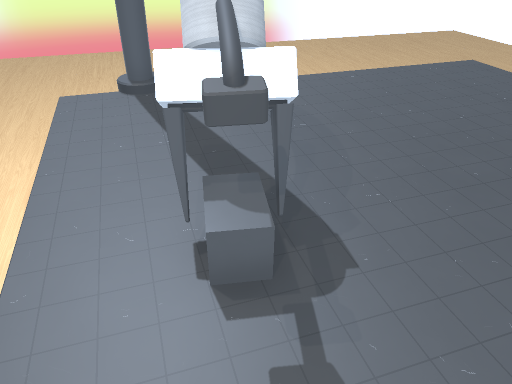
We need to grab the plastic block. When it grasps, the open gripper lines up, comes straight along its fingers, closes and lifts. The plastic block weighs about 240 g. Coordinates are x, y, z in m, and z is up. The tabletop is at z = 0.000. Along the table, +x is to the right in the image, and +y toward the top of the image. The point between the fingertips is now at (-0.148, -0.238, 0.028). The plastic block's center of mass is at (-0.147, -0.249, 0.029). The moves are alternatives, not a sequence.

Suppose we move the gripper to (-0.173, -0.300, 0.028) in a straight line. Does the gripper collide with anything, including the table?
Yes

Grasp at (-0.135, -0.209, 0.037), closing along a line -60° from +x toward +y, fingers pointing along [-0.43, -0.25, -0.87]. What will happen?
It slips out as the fingers close.

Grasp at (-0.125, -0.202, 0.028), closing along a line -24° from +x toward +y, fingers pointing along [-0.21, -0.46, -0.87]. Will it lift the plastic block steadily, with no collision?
No.
